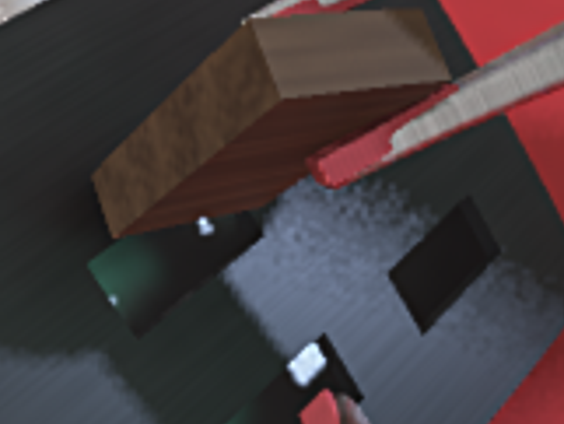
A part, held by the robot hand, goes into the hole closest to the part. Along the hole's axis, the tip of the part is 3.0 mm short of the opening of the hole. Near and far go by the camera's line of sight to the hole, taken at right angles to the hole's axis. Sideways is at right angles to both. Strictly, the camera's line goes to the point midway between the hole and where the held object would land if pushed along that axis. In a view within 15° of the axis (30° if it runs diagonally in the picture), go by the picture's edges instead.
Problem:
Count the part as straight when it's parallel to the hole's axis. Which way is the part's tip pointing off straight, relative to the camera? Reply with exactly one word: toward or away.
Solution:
away
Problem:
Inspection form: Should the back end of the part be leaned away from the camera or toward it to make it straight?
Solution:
The back end should be leaned 2° away from the camera.
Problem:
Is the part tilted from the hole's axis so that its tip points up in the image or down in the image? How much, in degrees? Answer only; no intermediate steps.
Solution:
7° down
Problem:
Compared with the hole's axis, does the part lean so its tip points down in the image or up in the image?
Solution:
Down
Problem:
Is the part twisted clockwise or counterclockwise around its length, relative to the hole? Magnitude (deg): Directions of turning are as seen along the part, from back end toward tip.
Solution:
21° clockwise
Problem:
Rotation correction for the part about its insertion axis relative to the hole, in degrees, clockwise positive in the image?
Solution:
-21
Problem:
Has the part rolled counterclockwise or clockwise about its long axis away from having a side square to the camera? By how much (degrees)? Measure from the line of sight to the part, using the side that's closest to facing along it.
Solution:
24° clockwise
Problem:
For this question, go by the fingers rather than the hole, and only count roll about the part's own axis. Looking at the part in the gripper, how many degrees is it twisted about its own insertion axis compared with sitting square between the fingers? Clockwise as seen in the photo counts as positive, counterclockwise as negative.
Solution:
21°
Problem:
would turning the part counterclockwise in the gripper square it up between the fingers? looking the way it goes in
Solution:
yes
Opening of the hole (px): [180, 249]
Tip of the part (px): [179, 191]
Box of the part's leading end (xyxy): [91, 148, 261, 238]
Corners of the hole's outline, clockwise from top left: [86, 264], [220, 165], [265, 236], [137, 340]
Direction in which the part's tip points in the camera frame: [-0.40, 0.18, 0.90]
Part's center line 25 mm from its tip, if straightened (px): [251, 155]
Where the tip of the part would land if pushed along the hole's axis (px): [171, 195]
